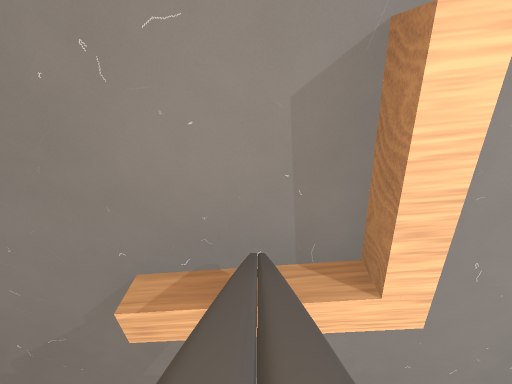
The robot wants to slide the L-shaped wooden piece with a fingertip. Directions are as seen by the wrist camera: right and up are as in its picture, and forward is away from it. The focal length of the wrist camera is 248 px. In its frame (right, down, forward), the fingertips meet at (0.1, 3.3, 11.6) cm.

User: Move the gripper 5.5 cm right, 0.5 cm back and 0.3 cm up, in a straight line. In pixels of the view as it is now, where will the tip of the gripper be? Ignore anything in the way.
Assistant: (380, 259)

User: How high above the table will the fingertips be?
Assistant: 1.9 cm

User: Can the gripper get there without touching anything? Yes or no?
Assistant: No
